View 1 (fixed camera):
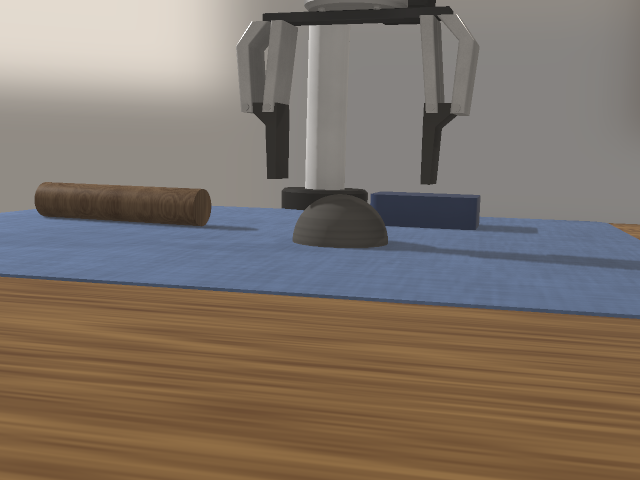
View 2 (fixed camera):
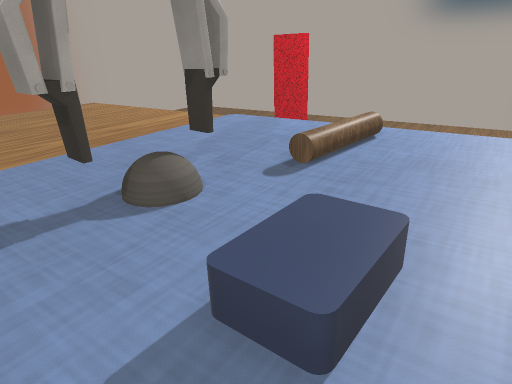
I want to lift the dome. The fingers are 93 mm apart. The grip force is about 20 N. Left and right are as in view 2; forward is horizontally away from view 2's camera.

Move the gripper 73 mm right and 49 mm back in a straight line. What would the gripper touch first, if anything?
Nothing
